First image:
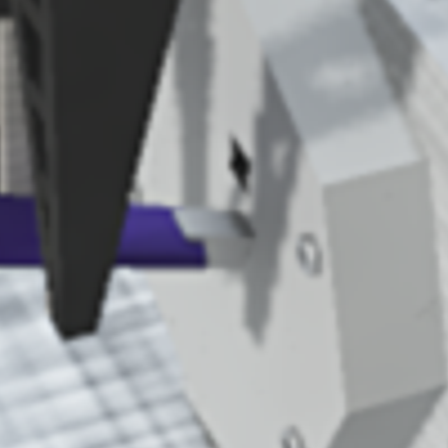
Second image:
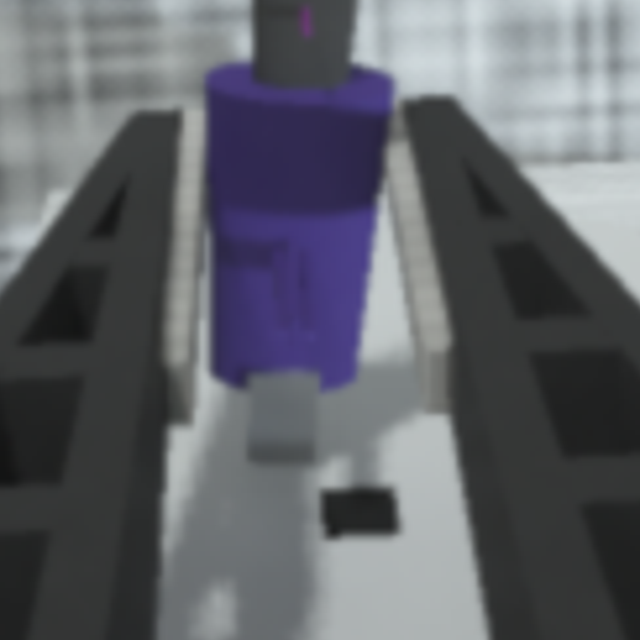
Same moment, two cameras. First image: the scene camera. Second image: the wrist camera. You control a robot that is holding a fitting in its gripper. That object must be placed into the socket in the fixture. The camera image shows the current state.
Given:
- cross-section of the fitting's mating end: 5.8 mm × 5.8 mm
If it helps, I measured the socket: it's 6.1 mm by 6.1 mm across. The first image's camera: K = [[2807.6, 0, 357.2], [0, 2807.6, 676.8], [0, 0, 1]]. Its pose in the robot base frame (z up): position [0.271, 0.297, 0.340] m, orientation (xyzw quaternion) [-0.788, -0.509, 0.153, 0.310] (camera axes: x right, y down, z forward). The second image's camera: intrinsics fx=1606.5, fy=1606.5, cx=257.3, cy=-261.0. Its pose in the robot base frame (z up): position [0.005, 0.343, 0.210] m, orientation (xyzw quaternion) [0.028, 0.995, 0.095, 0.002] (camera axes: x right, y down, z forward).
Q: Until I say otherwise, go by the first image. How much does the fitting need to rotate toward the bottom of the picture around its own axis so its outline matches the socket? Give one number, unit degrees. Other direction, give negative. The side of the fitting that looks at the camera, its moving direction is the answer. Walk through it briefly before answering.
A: Across its leading end, its midline runs from (237, 257) to (250, 223)
Matched to the socket, that would run from (237, 257) to (250, 223)
So it's rolled about 0°
Answer: 0
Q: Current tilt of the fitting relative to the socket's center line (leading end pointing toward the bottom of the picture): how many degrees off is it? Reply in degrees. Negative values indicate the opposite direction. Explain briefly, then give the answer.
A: Leading end at (243, 240)
30 mm back along its center line: (40, 231)
If it were straight, that would be at (39, 293)
The difference has a component of 60.0 px toward the top of the picture
At about 7.63 px/mm, that's 60.0 / 7.63 = 7.9 mm
Its rear end leans asin(7.9 / 30) = 15° that way, so its leading end points toward the bottom of the picture
Answer: 15
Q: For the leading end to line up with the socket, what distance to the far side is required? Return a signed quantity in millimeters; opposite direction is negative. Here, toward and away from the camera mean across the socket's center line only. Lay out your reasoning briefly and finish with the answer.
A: The first image: leading end at (243, 240), socket at (239, 164)
The second image: leading end at (279, 436), socket at (359, 511)
Let g be the gap along the axis, d the offset away from the first image's camera, and s the offset downward in the first image
s ≈ 10.1 mm
In the first image it looks 2.0 mm out along the axis: 0.94 g + 0.34 d = 2.0
In the second image it looks -6.7 mm across the axis (right is positive): 0.71 d - 0.71 s = -6.7
Solving: g = 1.9 mm, d = 0.7 mm
Answer: -0.7
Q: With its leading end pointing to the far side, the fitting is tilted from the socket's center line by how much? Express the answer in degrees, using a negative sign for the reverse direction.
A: 7
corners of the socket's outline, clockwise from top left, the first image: (231, 133), (250, 160), (247, 195), (229, 168)
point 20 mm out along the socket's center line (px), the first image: (104, 198)
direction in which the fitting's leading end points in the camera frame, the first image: [0.88, -0.04, 0.48]
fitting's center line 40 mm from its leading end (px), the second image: (300, 69)
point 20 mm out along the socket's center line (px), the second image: (348, 288)
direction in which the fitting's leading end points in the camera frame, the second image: [-0.04, 0.89, 0.45]
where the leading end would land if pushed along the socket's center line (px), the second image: (280, 456)
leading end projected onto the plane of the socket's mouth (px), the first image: (256, 237)
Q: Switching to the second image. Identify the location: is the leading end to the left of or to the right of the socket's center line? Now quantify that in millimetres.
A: left, 6.5 mm
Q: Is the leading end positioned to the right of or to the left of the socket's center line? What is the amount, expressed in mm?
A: left, 6.5 mm
